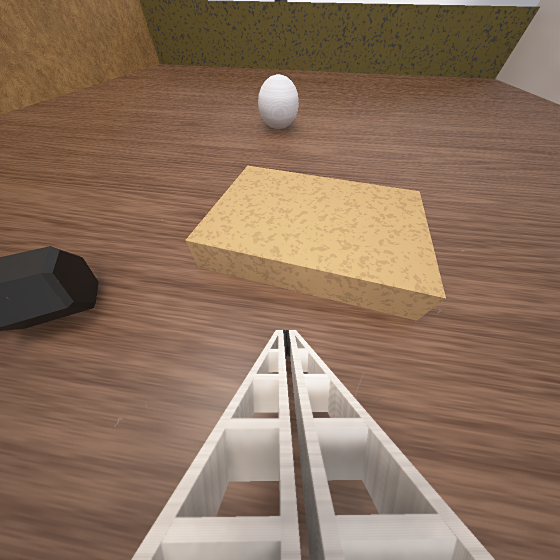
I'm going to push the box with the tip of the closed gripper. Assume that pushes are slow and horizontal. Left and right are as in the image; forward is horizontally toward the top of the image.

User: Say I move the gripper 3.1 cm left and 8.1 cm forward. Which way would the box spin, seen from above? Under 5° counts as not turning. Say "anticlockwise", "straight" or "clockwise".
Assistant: clockwise
